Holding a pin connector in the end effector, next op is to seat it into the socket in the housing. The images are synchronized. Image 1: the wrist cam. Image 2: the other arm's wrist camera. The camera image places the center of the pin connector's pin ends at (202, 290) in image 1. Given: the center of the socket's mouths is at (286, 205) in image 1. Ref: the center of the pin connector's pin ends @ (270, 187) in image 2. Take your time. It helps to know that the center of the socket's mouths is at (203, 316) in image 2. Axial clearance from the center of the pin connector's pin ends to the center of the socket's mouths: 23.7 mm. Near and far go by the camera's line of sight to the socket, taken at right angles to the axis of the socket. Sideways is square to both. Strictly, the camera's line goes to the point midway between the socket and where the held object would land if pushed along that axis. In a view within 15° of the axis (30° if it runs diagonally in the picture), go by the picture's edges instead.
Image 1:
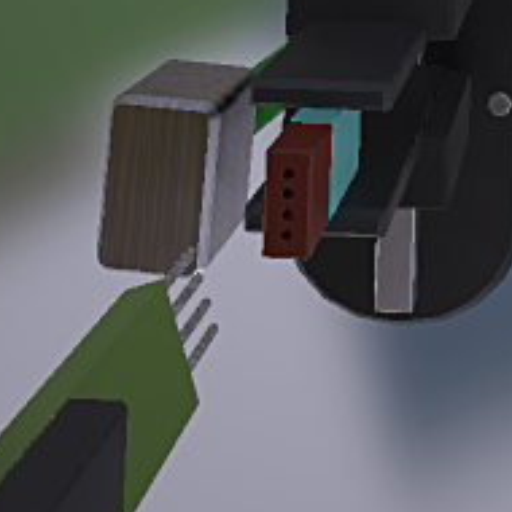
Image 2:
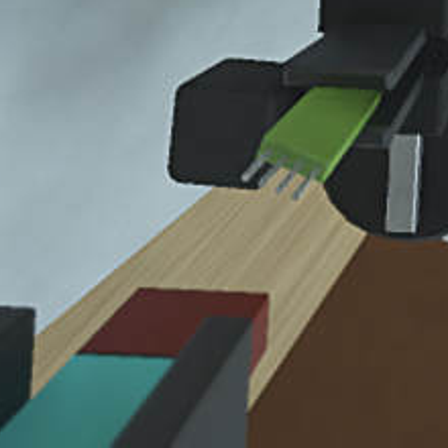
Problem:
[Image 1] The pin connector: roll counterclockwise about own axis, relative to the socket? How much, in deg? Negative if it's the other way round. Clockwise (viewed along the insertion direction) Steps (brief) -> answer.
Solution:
Across its tip, its midline runs from (190, 247) to (215, 333)
Matched to the socket, that would run from (204, 245) to (200, 334)
So it's rolled about 19° counterclockwise
=> 19
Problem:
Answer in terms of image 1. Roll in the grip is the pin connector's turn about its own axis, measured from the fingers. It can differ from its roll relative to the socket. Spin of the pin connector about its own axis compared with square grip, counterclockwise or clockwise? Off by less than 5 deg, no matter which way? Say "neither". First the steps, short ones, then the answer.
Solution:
Across its tip, its midline runs from (190, 247) to (215, 333)
Square in the fingers, that would run from (204, 245) to (200, 334)
So it's rolled about 19° counterclockwise
=> counterclockwise
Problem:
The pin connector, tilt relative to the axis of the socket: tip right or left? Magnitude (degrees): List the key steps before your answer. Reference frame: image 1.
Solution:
Tip at (202, 290)
10 mm back along its center line: (148, 366)
If it were straight, that would be at (148, 366)
The difference has a component of 0.0 px right
At about 11.89 px/mm, that's 0.0 / 11.89 = 0.0 mm
Its back end leans asin(0.0 / 10) = 0° that way
=> 0 deg
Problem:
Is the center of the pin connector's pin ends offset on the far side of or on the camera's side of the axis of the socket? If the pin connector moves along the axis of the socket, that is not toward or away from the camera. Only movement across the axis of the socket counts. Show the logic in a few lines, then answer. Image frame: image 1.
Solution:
Tip at (202, 290), socket at (286, 205)
Gap along the axis ≈ 23.7 mm
Pushed straight in, it lands at (288, 170)
Its miss has a component of 29.8 px towards the camera
Scale that way ≈ 7.97 px/mm
Offset = 29.8 / 7.97 = 3.7 mm
=> camera's side
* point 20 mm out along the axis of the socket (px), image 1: (216, 311)
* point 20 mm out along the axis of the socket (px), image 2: (289, 203)
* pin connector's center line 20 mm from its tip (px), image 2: (324, 123)
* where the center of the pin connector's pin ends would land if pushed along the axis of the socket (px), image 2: (161, 315)
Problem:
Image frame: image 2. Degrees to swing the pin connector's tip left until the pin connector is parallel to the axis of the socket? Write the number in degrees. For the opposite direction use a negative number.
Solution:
0
